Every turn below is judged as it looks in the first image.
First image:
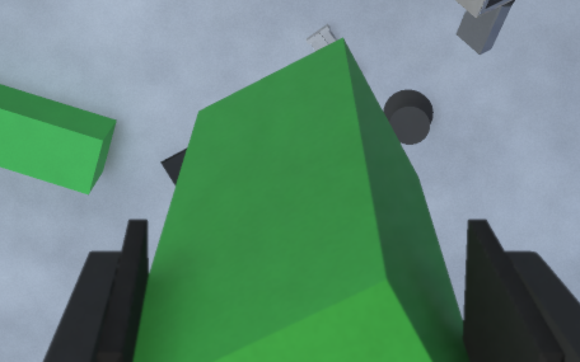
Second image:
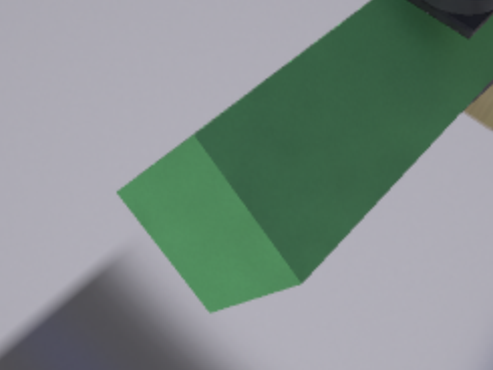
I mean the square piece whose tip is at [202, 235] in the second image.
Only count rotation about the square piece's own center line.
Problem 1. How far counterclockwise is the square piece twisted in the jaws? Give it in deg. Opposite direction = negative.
29
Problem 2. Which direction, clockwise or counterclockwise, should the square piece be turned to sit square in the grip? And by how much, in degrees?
clockwise, 29°
